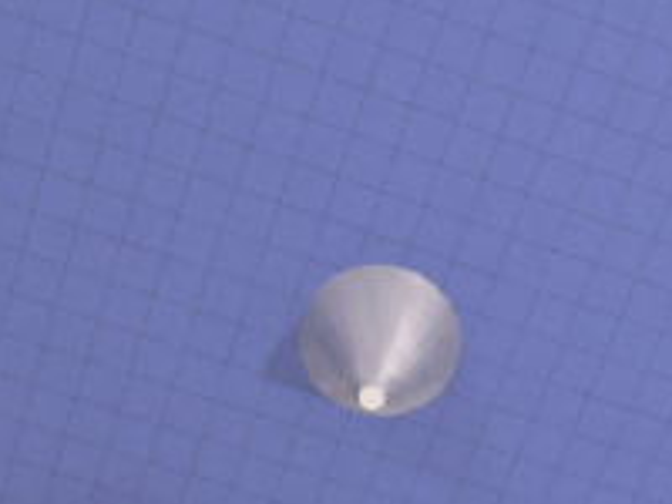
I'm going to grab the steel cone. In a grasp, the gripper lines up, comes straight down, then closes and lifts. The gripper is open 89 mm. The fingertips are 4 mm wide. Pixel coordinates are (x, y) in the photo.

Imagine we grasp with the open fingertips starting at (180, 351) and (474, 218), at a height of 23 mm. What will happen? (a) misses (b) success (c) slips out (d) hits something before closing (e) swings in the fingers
a
